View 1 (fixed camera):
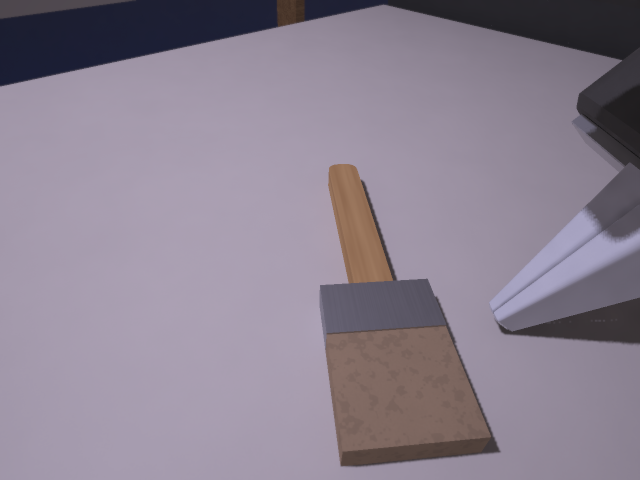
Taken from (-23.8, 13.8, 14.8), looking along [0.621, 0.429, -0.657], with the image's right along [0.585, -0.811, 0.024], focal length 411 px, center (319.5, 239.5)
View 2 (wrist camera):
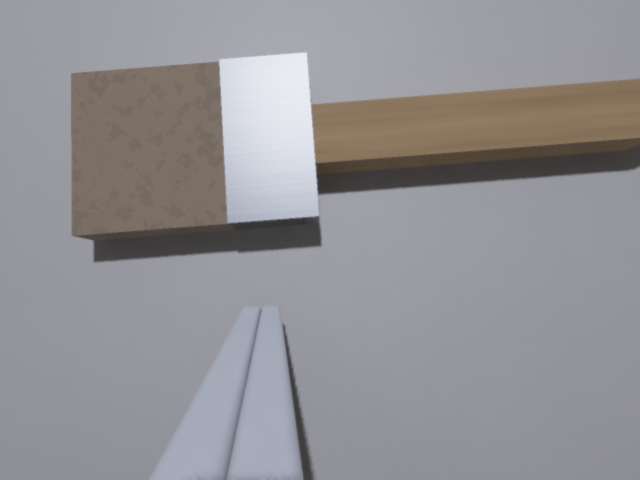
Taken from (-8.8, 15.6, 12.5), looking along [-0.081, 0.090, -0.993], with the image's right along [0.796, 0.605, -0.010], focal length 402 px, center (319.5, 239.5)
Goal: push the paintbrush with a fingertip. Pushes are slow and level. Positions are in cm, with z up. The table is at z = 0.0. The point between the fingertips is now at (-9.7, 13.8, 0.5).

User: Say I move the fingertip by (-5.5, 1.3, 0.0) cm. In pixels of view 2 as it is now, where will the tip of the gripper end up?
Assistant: (149, 175)

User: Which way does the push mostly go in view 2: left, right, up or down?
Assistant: up

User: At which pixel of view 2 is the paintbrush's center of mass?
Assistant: (306, 141)

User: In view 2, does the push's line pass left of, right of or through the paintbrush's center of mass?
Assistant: Left of it

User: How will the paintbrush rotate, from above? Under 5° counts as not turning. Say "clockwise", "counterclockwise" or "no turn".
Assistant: clockwise
